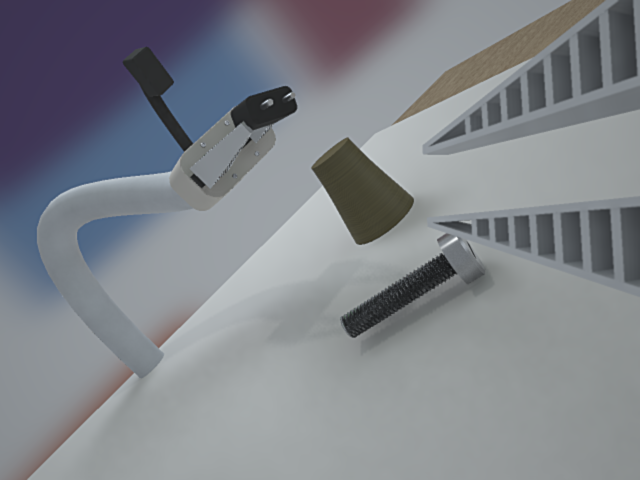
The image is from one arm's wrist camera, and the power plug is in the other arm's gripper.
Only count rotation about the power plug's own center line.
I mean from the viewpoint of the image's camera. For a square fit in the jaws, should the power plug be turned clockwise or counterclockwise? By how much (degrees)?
Counterclockwise, 22°
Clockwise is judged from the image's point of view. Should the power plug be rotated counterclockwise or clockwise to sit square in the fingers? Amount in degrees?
Counterclockwise, 22°
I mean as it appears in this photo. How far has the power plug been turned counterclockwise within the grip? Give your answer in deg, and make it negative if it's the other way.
-22
